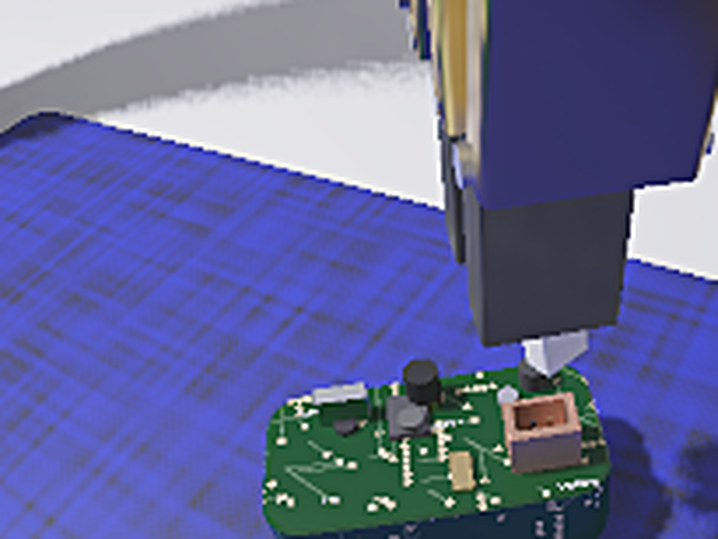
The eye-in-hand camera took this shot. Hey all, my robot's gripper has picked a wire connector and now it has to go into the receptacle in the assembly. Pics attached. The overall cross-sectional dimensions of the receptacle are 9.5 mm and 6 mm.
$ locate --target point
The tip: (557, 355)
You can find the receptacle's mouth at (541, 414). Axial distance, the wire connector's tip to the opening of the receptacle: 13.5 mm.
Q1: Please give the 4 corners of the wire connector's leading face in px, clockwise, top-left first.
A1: (525, 362), (566, 333), (589, 348), (548, 378)

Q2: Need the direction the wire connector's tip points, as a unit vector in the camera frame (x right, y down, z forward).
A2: [0.12, 0.77, 0.63]

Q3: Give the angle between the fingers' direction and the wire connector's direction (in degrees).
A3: 7 degrees

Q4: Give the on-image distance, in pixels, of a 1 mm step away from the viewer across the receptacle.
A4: 4.4

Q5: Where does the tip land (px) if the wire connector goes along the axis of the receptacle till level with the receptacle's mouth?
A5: (559, 410)

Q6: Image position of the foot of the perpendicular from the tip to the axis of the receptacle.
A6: (538, 359)

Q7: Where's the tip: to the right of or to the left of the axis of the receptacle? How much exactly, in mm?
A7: right, 3 mm

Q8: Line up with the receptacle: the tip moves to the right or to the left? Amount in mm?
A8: left, 3 mm

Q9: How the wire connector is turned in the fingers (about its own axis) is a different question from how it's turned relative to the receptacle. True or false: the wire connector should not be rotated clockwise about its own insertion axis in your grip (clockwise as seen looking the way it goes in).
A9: False

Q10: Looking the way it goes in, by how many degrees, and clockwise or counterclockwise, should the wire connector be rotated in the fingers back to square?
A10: It should be rotated 27° clockwise back to square.

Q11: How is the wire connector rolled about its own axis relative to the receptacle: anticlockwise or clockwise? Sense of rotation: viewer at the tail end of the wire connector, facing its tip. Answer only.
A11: anticlockwise

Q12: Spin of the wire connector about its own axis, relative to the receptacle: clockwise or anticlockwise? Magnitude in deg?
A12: anticlockwise, 32 degrees
